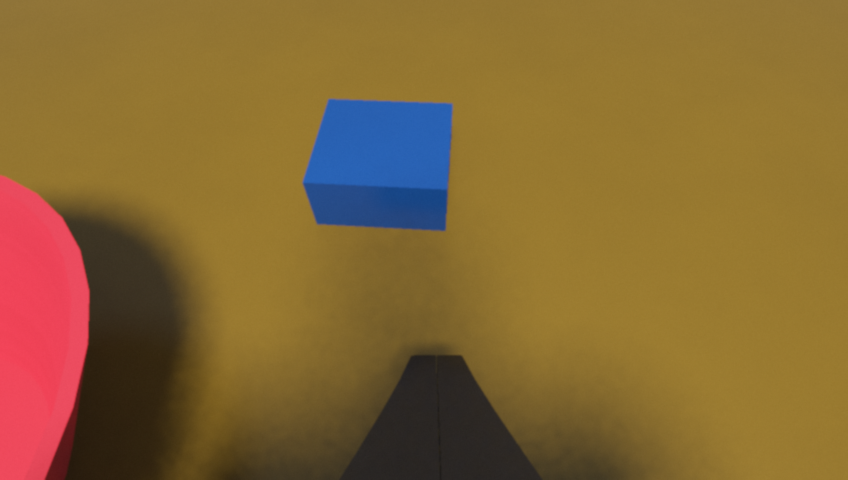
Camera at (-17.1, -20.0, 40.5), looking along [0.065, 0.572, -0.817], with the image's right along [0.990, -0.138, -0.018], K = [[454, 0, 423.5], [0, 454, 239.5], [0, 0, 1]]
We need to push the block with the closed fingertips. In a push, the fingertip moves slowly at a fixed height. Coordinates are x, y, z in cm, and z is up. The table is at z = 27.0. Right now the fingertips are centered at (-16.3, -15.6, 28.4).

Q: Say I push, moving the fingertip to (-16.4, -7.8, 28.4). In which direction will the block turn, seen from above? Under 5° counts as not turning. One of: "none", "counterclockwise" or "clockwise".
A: counterclockwise

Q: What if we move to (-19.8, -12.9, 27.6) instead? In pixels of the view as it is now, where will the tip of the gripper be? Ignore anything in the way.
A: (314, 304)
